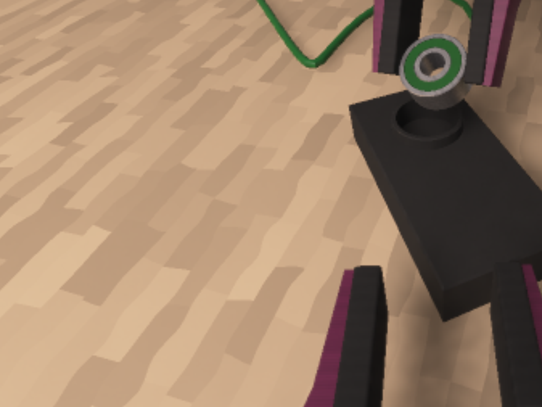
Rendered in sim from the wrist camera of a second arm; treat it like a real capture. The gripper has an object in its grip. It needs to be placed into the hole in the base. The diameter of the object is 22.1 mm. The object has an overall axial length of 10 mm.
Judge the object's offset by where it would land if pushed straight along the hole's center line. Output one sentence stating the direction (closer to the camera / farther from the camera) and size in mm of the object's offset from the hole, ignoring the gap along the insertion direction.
The object is 3.0 mm closer to the camera.
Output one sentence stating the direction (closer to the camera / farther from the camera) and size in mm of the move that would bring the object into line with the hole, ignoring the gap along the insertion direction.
Move it 3.0 mm farther from the camera.
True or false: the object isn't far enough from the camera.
True
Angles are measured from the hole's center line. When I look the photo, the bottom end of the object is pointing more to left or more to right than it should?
right
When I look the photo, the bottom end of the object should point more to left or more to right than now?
left
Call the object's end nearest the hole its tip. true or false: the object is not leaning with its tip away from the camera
false
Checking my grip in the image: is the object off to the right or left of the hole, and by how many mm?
Right, 5.0 mm
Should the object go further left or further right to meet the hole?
left
